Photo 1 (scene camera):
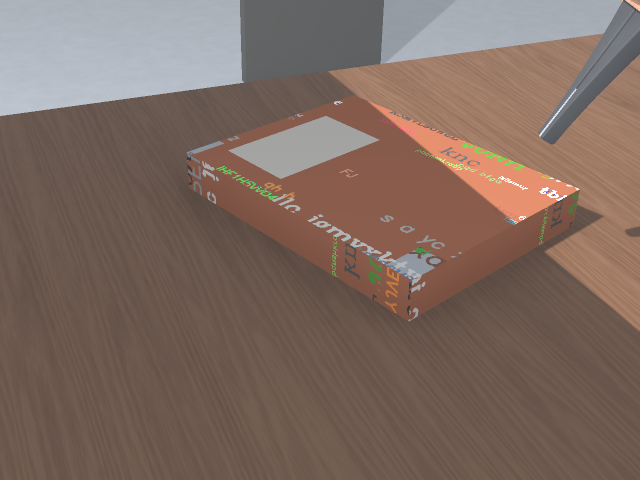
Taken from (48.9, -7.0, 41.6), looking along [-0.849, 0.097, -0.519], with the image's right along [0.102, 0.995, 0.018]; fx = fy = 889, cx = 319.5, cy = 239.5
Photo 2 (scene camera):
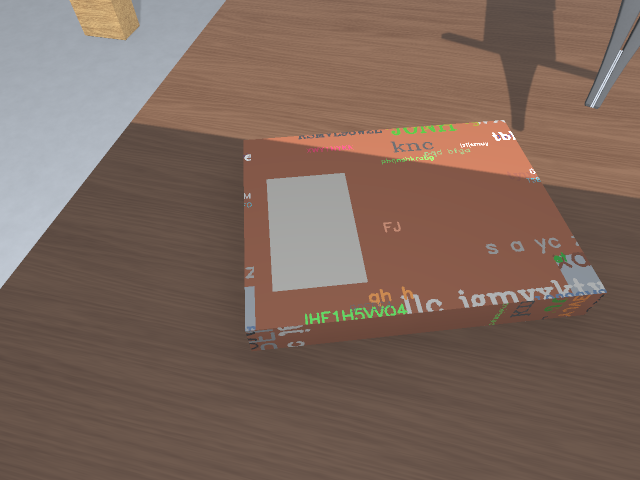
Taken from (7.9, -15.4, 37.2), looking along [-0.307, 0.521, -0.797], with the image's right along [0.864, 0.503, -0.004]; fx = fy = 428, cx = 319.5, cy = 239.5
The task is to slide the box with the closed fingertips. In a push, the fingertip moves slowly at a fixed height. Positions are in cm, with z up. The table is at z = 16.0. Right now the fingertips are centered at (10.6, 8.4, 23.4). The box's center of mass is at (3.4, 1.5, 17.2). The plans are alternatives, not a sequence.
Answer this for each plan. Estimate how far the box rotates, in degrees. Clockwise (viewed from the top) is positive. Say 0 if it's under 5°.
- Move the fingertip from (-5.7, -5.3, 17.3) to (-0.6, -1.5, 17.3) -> 0
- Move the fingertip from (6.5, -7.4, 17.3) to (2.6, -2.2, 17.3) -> 15
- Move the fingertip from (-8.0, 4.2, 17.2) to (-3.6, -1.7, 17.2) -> -21
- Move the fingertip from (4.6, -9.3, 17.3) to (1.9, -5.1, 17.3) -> 12
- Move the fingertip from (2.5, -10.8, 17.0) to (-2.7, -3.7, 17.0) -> 29
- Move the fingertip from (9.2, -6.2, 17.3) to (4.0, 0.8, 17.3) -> 0
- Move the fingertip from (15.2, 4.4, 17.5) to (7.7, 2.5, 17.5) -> 0
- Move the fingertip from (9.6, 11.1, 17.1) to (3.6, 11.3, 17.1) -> -17
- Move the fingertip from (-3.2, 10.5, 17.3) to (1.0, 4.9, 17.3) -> 0
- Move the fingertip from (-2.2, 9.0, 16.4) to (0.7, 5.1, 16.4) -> 0
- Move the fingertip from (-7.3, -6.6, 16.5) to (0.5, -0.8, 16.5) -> 0
